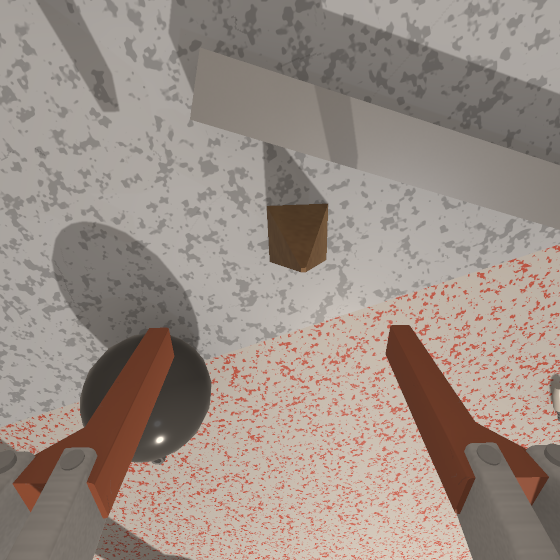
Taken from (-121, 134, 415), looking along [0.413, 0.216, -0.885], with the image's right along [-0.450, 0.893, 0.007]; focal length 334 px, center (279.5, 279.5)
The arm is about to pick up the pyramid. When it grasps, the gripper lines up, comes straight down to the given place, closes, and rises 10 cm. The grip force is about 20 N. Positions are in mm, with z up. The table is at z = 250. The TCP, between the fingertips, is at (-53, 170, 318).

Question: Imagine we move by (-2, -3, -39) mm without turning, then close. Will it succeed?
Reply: No
